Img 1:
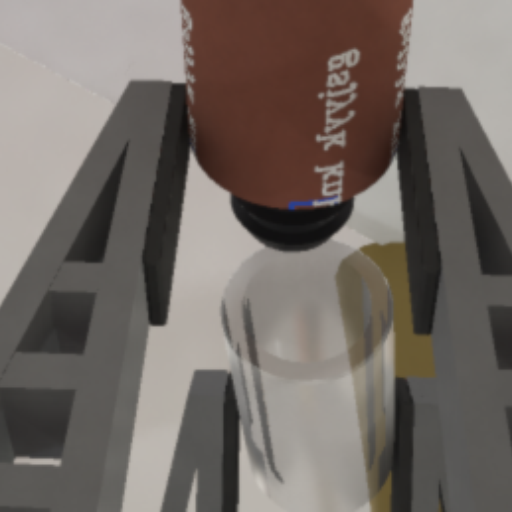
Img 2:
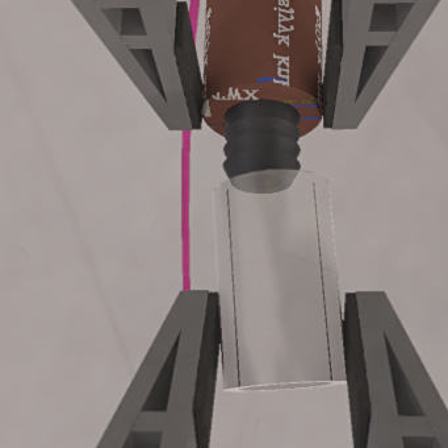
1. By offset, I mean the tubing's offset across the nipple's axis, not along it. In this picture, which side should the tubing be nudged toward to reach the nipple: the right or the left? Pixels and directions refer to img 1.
It should be nudged toward the left.
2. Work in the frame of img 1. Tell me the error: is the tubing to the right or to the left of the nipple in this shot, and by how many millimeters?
To the right, 1.9 millimeters
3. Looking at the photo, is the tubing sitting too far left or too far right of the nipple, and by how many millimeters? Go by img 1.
Too far right, 1.9 mm
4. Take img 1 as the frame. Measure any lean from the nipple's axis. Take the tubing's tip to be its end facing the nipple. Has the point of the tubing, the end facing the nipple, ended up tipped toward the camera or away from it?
Toward the camera
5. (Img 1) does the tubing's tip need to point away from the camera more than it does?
yes
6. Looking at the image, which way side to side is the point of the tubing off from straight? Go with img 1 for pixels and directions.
Left
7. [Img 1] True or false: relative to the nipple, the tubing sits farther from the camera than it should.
False
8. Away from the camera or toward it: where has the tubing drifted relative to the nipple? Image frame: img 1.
Toward it
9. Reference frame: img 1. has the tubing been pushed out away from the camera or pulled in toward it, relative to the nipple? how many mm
pulled in toward the camera, 8.3 mm
